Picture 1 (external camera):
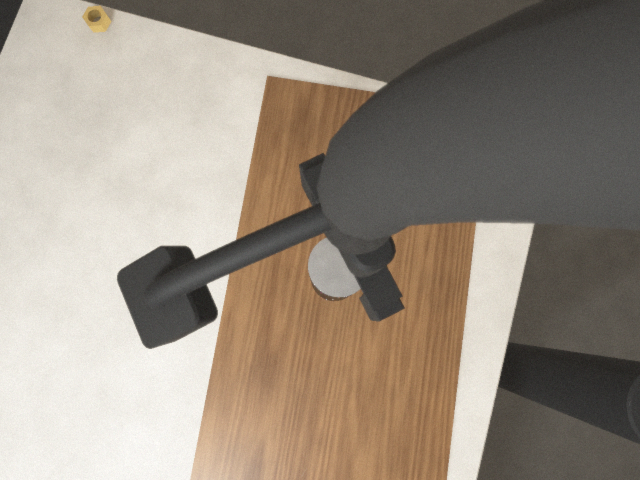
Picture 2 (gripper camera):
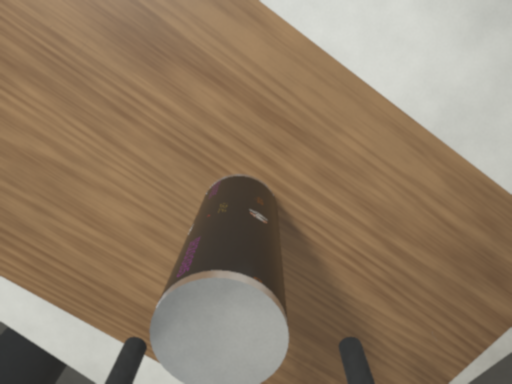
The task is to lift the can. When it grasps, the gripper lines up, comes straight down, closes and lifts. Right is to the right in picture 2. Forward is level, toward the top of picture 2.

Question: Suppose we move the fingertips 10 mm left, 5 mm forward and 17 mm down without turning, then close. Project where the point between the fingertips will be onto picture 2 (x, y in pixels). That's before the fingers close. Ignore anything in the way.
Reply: (221, 308)

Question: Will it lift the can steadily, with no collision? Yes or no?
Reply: Yes

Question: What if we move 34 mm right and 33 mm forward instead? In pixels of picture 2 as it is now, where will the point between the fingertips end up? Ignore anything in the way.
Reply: (330, 273)

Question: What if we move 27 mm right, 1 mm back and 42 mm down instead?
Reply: (300, 289)

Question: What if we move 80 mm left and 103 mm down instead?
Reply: (129, 234)

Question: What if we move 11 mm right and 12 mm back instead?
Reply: (269, 369)

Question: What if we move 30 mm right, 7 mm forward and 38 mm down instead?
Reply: (308, 280)

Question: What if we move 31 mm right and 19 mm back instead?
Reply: (317, 383)
